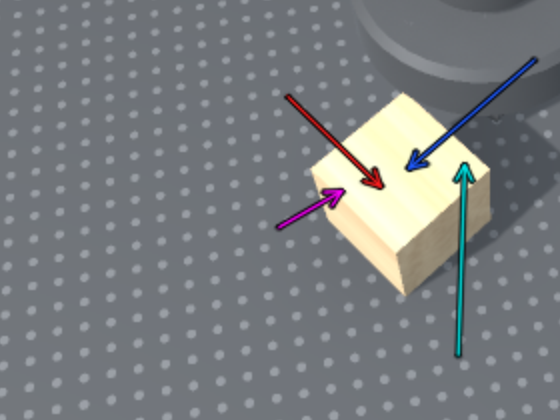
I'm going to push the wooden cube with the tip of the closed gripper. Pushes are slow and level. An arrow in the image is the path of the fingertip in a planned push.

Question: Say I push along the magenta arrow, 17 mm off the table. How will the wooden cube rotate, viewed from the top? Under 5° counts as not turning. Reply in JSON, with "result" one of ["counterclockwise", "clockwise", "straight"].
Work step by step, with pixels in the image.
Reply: The push goes from [278, 227] to [341, 191].
In the image, it goes mostly right.
The center of mass is at [404, 195]. Projected to the push's height, it's at [405, 199].
The push's line passes above the center of mass.
Pushing right, above the center of mass, turns it clockwise.
Answer: {"result": "clockwise"}
